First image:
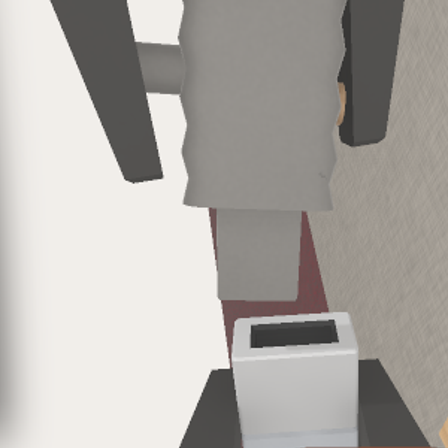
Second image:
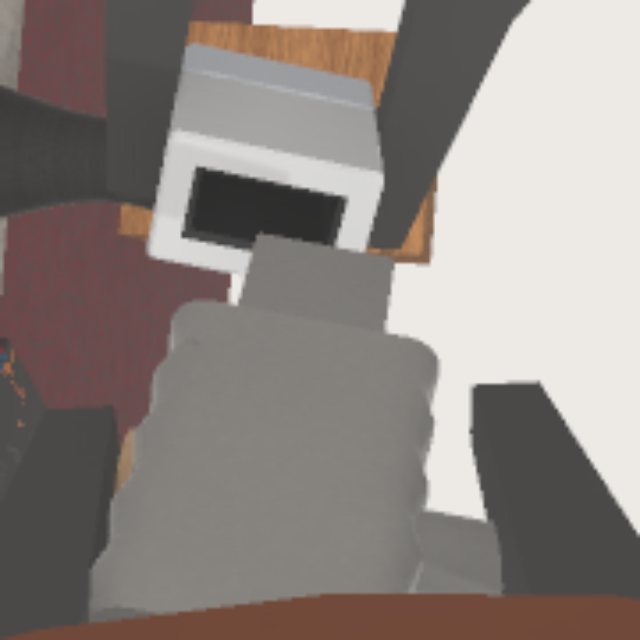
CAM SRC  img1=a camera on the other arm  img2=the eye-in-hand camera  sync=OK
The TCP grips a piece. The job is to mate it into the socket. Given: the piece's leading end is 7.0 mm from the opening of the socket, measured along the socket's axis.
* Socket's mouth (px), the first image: (293, 333)
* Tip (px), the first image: (256, 295)
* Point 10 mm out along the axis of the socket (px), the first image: (290, 276)
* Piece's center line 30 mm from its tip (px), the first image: (261, 77)
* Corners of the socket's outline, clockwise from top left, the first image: (254, 326), (330, 321), (334, 340), (254, 345)
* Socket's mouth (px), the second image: (264, 217)
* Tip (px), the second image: (322, 268)
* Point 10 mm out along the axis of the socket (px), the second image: (262, 270)
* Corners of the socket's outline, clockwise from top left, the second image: (201, 174), (339, 202), (324, 259), (189, 232)
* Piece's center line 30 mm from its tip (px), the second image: (270, 521)
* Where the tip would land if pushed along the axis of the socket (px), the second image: (321, 232)
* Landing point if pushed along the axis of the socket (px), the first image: (260, 334)
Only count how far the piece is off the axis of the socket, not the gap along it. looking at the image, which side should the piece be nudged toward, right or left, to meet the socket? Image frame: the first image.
right
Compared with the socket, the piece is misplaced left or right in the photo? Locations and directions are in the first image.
Left
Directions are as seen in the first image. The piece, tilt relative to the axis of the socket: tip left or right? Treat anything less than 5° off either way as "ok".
Left
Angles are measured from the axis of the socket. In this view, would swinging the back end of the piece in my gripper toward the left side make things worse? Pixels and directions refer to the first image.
No
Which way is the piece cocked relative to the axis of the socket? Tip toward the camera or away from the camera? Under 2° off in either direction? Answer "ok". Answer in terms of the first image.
Toward
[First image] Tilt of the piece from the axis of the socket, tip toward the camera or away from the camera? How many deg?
Toward, 9°
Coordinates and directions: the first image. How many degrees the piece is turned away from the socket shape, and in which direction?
5° counterclockwise
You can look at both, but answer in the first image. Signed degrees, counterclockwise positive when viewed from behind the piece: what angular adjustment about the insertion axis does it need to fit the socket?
-5
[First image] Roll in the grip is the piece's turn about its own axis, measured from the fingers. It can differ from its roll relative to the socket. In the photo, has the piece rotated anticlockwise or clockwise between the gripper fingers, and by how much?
It has rotated 10° clockwise between the fingers.
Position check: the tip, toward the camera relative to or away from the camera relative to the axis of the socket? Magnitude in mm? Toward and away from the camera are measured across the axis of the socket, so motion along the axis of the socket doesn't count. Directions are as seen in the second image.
Away, 1.4 mm
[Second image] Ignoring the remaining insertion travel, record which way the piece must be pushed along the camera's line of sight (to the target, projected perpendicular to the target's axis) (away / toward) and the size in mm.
Toward, 1.4 mm
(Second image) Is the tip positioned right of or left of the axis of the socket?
Right
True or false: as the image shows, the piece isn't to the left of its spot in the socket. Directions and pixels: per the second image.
True
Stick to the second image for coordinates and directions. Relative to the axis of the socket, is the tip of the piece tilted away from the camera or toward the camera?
Toward
